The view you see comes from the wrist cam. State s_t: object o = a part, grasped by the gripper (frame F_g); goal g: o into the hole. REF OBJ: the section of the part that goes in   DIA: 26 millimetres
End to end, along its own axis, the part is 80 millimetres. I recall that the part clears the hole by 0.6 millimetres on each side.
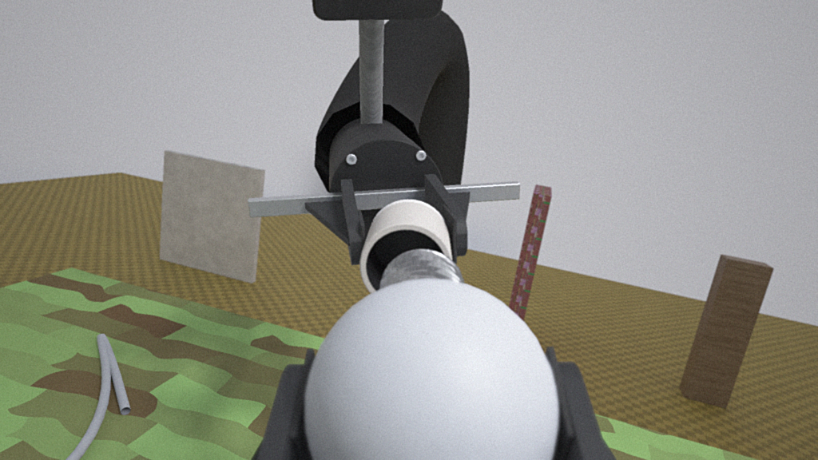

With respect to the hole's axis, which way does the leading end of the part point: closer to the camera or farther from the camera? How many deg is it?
1° farther

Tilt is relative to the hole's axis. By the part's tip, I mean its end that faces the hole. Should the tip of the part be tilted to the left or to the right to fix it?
The tip should be tilted to the right.

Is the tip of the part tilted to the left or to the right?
The tip is tilted to the left.

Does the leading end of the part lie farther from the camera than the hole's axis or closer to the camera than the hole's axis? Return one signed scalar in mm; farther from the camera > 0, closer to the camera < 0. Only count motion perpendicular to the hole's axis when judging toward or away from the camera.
-0.8

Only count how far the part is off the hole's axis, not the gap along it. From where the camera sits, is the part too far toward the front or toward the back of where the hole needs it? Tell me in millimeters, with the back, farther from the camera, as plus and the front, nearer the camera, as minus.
-0.8 mm
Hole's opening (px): [406, 267]
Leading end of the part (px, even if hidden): [421, 286]
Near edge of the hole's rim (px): [407, 229]
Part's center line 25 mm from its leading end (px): [424, 326]
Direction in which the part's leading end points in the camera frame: [-0.01, -0.30, 0.95]
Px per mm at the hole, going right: 3.0
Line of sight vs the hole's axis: 23°

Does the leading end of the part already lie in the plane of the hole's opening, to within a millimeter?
No
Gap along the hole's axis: 16.5 mm
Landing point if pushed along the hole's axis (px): [421, 266]
